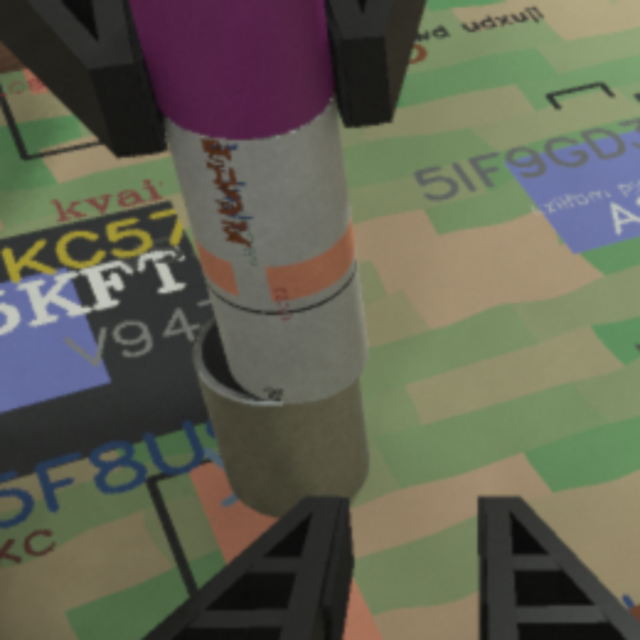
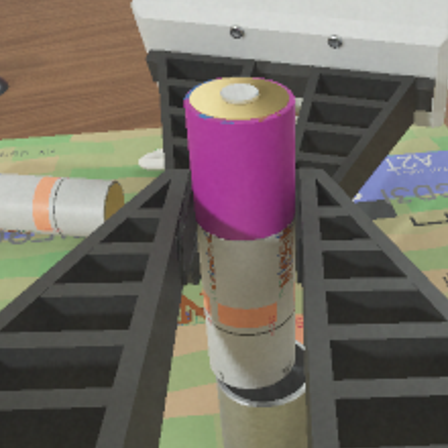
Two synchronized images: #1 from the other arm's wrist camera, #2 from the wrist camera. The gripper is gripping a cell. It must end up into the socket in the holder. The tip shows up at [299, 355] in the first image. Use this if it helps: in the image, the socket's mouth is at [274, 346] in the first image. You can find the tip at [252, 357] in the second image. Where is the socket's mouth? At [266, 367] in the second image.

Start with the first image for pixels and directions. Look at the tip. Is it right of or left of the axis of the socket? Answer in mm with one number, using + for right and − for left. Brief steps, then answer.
Tip at [299, 355], socket at [274, 346]
Gap along the axis ≈ 0.3 mm
Pushed straight in, it lands at [299, 356]
Its miss has a component of 22.8 px right
Scale that way ≈ 6.67 px/mm
Offset = 22.8 / 6.67 = 3.4 mm
Answer: 3.4
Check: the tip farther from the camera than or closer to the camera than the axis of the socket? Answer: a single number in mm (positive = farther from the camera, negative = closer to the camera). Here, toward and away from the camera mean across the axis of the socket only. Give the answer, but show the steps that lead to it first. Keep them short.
The first image: tip at [299, 355], socket at [274, 346]
The second image: tip at [252, 357], socket at [266, 367]
Let g be the gap along the axis, d the offset away from the first image's camera, and s the offset to the right in the first image
s ≈ 3.4 mm
In the first image it looks -1.9 mm out along the axis: 0.74 g + 0.67 d - 0.01 s = -1.9
In the second image it looks 2.6 mm out along the axis: 0.7 g - 0.72 d + 0.07 s = 2.6
Solving: g = 0.2 mm, d = -3.0 mm
Answer: -3.0
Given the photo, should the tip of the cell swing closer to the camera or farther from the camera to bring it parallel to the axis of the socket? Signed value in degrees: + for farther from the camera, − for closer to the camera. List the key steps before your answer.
If it were straight, the cell would be seen about 47° from end-on
It's seen about 47° from end-on
Its rear end leans 47 - 47 = 0°
Answer: 0
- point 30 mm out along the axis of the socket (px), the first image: [238, 175]
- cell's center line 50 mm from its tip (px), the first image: [235, 36]
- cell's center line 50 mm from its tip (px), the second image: [244, 185]
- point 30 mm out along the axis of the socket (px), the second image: [261, 271]
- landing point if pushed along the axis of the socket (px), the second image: [252, 358]
